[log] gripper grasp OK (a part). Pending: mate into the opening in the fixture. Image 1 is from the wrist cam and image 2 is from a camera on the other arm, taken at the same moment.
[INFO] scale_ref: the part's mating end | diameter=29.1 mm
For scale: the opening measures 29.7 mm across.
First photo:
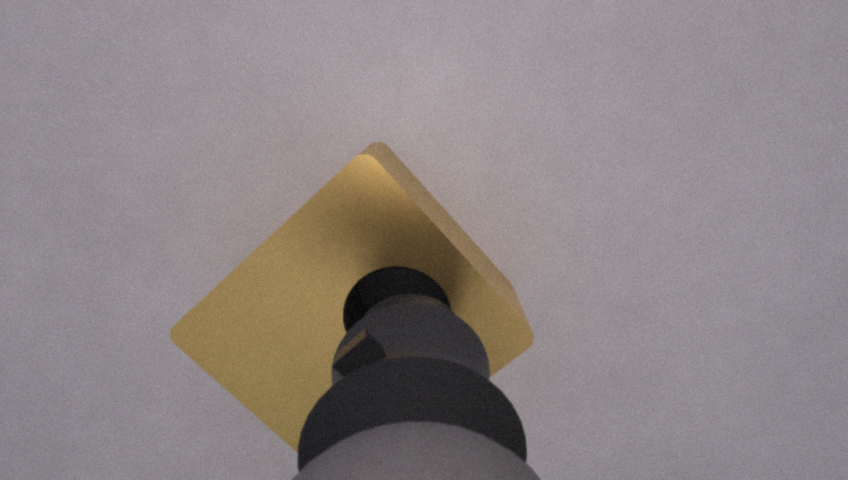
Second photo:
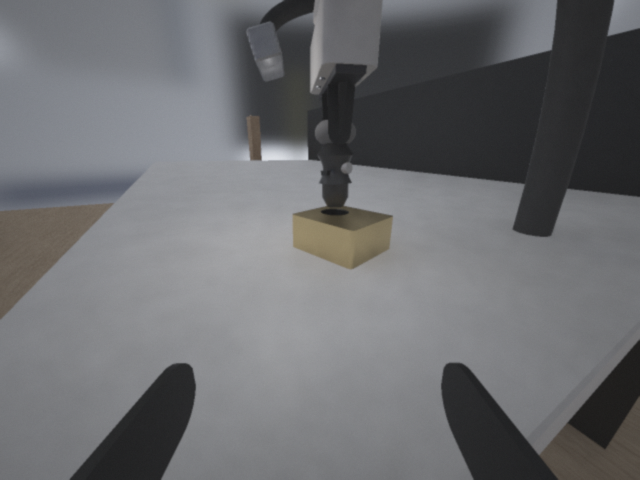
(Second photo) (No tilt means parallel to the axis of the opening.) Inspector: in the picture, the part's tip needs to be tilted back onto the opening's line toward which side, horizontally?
Left
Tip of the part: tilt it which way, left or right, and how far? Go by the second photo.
1.9° to the left
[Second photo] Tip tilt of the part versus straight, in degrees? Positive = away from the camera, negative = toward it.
-2.8°
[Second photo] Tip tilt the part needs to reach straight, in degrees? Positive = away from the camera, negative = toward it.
+2.8°
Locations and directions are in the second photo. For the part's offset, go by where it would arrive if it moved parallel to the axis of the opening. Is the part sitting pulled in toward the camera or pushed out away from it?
Pushed out away from the camera, 4 mm.
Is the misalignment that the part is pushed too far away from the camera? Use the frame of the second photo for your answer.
Yes
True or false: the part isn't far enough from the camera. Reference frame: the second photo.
False
